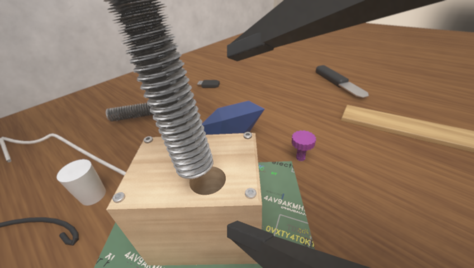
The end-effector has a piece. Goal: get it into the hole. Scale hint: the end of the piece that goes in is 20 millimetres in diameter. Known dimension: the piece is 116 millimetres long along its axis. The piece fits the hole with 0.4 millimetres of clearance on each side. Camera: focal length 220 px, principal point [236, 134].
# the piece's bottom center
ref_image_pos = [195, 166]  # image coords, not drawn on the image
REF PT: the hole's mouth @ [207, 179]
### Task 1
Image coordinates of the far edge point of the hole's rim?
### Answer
[204, 167]
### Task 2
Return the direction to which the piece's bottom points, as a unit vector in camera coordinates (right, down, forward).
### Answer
[0.19, 0.84, 0.50]
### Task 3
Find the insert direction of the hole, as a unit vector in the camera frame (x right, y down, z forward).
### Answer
[0.06, 0.79, 0.62]
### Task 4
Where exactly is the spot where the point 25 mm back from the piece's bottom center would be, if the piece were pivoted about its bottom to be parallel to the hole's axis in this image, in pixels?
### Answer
[185, 128]
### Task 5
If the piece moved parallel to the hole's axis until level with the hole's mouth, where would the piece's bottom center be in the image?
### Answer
[200, 184]
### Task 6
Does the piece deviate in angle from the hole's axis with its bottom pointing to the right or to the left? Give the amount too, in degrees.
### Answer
5 deg right
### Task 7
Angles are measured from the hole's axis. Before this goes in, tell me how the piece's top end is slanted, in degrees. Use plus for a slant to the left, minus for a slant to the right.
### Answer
+5°
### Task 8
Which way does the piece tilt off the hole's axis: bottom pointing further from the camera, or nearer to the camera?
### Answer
Nearer
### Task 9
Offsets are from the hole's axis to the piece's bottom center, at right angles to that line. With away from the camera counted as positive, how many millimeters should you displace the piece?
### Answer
2 mm
